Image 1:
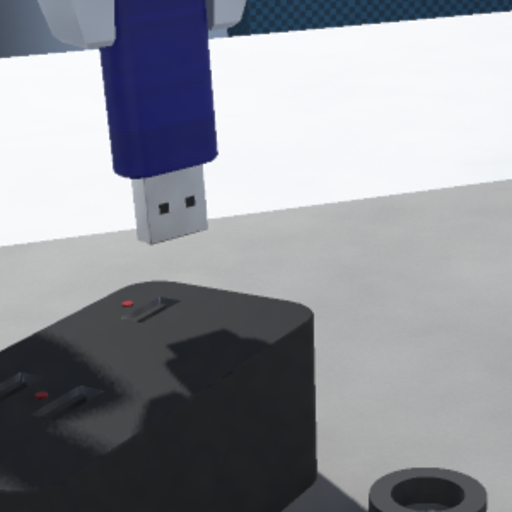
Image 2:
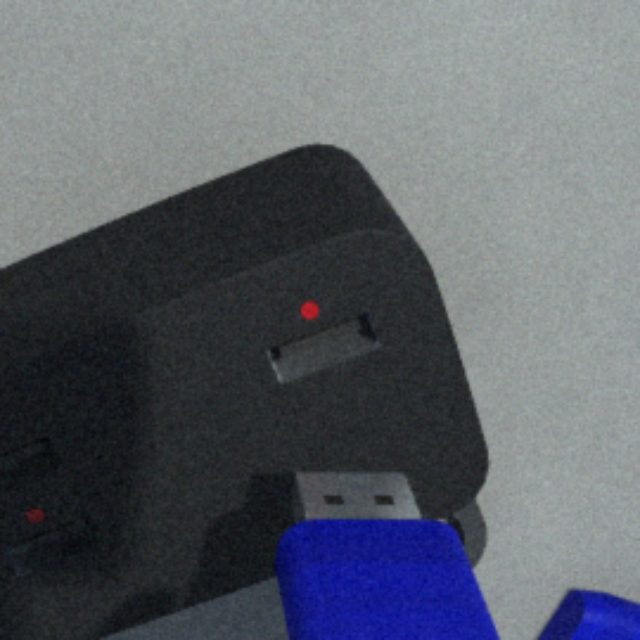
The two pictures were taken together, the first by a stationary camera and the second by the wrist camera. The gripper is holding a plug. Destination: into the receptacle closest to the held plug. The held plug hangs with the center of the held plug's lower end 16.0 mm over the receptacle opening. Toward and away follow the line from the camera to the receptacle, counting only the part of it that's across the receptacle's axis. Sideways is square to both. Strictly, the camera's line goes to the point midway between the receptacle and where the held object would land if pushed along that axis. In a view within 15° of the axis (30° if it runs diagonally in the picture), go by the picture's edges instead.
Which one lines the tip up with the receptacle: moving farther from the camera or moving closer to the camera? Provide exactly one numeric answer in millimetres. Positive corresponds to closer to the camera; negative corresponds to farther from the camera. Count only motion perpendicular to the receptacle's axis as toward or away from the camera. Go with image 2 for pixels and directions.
8.3
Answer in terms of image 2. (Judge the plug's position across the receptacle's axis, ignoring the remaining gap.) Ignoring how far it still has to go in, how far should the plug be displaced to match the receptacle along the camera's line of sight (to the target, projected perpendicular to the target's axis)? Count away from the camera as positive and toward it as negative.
-8.3 mm
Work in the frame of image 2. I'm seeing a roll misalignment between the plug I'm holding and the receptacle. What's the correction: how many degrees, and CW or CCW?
23° CCW
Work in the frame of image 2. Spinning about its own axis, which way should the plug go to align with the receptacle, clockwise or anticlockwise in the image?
It should go anticlockwise.
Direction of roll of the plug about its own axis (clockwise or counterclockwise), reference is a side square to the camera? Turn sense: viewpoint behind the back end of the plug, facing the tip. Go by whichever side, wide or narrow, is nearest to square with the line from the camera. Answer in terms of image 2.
Clockwise
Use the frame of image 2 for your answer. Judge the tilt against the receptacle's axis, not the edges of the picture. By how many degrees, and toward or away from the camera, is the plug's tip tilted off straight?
2 degrees, away from the camera.
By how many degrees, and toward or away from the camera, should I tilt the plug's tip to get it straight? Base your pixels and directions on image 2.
2 degrees, toward the camera.
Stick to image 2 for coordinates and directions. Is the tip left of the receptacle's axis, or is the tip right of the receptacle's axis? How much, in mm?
Left, 3.0 mm
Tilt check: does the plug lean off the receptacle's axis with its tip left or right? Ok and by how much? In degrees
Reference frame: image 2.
Right, 1°
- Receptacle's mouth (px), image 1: [150, 309]
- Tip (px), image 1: [173, 234]
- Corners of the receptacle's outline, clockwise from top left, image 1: [119, 318], [159, 296], [181, 300], [142, 322]
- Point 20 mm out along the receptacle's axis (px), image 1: [142, 202]
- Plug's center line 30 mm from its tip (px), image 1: [155, 57]
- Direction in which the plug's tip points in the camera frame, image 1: [0.09, 0.91, 0.41]
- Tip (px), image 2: [347, 489]
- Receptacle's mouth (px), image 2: [324, 348]
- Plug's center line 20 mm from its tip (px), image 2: [382, 602]
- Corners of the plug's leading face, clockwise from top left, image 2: [293, 471], [404, 472], [399, 508], [291, 507]
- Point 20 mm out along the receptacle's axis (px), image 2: [359, 437]
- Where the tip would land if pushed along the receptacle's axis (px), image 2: [322, 415]
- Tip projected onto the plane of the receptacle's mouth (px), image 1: [179, 321]
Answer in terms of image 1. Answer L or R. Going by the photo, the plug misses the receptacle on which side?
R
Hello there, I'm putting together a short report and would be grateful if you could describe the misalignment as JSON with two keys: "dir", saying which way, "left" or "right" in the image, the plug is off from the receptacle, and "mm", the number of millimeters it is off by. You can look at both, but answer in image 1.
{"dir": "right", "mm": 4.9}
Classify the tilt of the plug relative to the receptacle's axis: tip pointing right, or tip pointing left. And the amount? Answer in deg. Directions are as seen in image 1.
Right, 2°
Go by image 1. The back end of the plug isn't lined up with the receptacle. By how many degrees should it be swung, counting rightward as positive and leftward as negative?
+2°
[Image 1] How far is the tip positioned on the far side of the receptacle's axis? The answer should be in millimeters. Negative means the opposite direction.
-7.4
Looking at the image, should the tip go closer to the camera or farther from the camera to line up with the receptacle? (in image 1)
Farther
